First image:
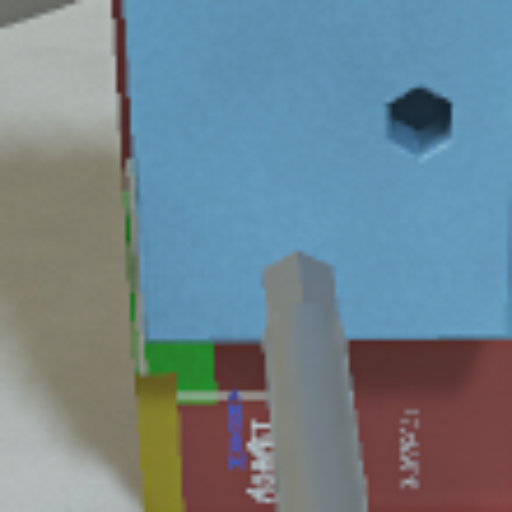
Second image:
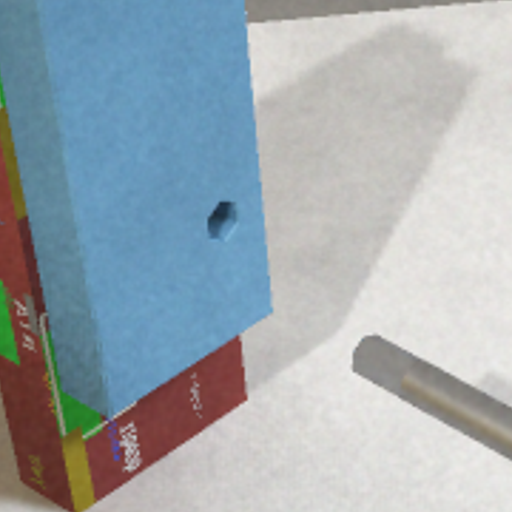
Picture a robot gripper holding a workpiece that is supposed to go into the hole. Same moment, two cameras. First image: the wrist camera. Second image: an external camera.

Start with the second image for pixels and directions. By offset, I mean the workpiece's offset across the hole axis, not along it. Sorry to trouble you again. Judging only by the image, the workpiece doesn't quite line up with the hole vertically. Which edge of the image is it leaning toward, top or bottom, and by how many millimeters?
Bottom, 8.6 mm

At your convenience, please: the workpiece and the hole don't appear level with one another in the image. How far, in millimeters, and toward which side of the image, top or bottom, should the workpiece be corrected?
Toward the top, 8.6 mm

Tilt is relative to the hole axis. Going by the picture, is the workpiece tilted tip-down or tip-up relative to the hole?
tip-up

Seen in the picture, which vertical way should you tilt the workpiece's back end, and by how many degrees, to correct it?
Up, 2°

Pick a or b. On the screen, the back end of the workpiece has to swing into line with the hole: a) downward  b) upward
b

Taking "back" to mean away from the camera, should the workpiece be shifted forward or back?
back

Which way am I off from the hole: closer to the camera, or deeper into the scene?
Closer to the camera.

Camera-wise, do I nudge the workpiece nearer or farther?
farther

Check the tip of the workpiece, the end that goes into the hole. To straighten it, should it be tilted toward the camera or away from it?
Away from it
